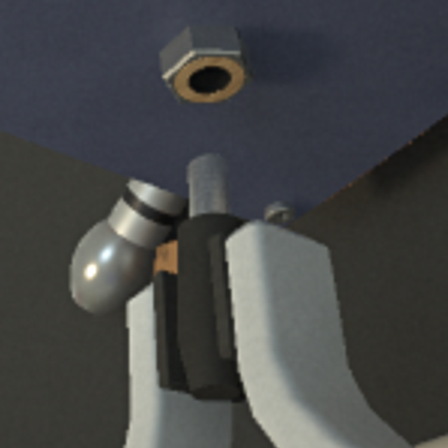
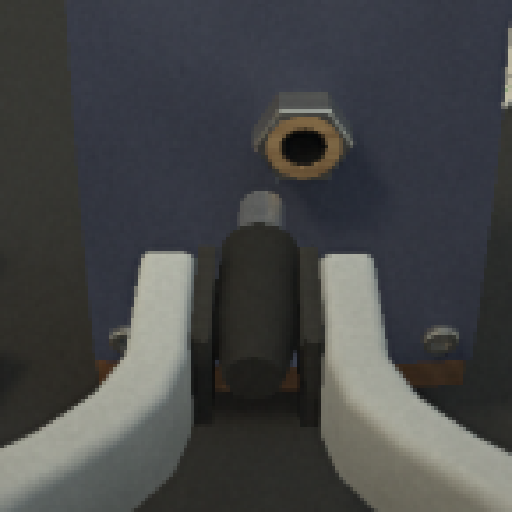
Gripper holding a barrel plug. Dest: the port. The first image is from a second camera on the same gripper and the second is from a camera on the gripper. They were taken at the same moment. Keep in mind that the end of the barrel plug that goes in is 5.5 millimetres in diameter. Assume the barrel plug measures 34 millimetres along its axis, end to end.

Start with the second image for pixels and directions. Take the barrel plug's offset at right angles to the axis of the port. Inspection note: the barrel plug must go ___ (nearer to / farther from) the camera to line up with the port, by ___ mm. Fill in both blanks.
Nearer to, 2.7 mm
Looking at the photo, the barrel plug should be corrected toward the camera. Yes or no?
Yes
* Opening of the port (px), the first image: (209, 80)
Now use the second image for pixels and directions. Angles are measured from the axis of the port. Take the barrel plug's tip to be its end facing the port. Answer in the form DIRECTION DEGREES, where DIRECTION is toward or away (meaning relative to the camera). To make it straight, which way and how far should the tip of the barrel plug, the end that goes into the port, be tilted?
toward 3
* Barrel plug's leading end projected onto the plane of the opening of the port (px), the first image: (200, 107)
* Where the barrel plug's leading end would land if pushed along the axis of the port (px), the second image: (262, 165)
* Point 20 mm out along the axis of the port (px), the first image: (227, 203)
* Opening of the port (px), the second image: (303, 147)
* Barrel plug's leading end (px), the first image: (207, 161)
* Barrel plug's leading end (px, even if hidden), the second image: (262, 205)
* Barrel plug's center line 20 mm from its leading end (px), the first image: (213, 292)
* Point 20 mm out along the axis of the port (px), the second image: (309, 236)
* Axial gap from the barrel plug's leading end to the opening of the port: 9.4 mm
